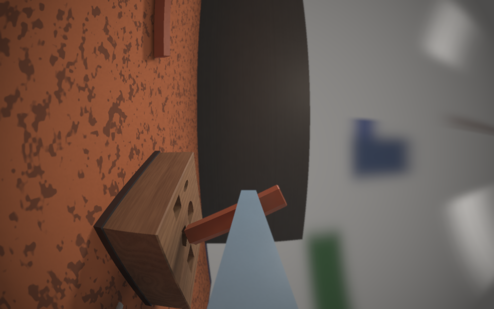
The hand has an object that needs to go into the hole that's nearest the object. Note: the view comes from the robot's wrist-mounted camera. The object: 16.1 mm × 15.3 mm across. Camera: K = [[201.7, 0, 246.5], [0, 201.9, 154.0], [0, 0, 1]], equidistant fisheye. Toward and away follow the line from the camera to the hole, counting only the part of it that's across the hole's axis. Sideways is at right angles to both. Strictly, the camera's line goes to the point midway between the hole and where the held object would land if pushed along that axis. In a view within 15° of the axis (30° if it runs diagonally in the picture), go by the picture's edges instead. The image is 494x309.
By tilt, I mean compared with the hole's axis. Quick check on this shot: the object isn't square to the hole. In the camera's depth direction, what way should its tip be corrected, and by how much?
Toward the camera, 17°
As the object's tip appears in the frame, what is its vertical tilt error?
Tip tilted down
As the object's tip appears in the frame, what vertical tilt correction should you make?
Tip tilted up
